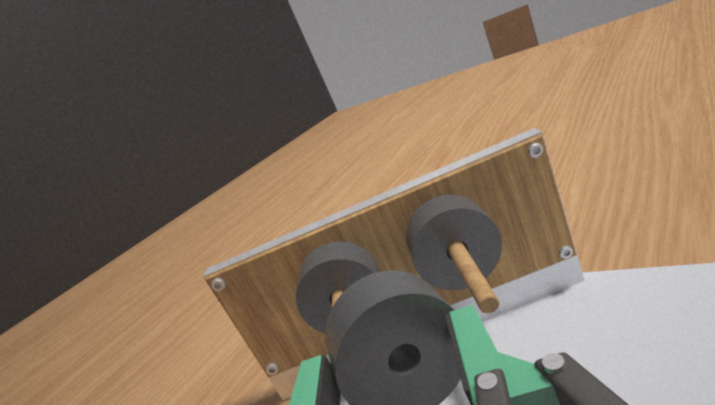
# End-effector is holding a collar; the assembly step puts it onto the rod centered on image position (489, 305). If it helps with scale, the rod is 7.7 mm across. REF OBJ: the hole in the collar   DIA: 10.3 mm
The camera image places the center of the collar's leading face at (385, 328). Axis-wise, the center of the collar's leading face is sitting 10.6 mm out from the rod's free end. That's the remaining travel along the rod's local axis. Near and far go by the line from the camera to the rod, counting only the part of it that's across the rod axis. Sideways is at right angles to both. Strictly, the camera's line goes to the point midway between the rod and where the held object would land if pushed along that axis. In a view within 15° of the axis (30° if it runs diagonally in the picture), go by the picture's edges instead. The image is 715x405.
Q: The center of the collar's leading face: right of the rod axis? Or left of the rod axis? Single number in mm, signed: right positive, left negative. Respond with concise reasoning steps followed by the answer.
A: Leading end at (385, 328), rod at (489, 305)
Gap along the axis ≈ 10.6 mm
Pushed straight on, it lands at (382, 310)
Its miss has a component of 101.7 px left
Scale that way ≈ 2.76 px/mm
Offset = 101.7 / 2.76 = 36.8 mm
Answer: -36.8

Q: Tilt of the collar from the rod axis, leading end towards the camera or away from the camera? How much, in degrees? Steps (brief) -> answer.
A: If it were straight, the collar would be seen about 37° from end-on
It's seen about 33° from end-on
Its tail end leans 37 - 33 = 4° towards the camera, so its leading end points away from the camera
Answer: Away, 4°

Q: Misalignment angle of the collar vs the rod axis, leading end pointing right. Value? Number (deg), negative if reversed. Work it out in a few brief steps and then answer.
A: Leading end at (385, 328)
10 mm back along its center line: (395, 343)
If it were straight, that would be at (389, 347)
The difference has a component of 6.8 px right
At about 3.13 px/mm, that's 6.8 / 3.13 = 2.2 mm
Its tail end leans asin(2.2 / 10) = 13° that way, so its leading end points left
Answer: -13

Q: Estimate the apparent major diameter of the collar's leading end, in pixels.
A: 124 px

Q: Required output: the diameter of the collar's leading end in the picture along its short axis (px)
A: 107 px

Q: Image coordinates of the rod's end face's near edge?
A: (487, 298)

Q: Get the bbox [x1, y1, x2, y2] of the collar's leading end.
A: [324, 270, 443, 384]

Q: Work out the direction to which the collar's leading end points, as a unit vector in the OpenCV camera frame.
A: [-0.23, -0.21, 0.95]
